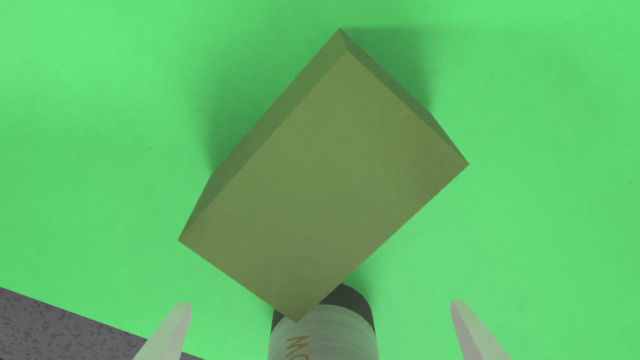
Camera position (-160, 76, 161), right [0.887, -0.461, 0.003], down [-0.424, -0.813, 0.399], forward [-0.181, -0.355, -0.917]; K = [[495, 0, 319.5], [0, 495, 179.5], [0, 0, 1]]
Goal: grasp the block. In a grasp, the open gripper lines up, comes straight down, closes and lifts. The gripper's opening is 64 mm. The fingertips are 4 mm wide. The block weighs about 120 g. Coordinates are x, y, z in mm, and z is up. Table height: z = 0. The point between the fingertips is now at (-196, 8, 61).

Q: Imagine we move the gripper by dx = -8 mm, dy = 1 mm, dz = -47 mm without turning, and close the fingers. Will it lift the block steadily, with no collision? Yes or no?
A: No

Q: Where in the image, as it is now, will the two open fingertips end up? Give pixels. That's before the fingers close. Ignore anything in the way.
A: (202, 226) and (393, 225)

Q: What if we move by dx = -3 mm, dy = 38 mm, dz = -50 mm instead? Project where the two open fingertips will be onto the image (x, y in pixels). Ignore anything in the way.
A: (153, 123) and (357, 121)

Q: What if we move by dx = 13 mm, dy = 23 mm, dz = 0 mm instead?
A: (182, 210) and (466, 208)

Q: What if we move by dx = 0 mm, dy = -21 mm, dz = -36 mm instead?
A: (251, 283) and (446, 282)

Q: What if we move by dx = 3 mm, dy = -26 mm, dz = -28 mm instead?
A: (265, 306) and (467, 305)

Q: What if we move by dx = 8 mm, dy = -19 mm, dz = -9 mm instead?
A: (260, 325) and (494, 323)

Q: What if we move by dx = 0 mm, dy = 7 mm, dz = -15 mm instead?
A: (189, 252) and (426, 250)

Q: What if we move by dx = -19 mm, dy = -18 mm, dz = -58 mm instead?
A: (210, 262) and (381, 261)
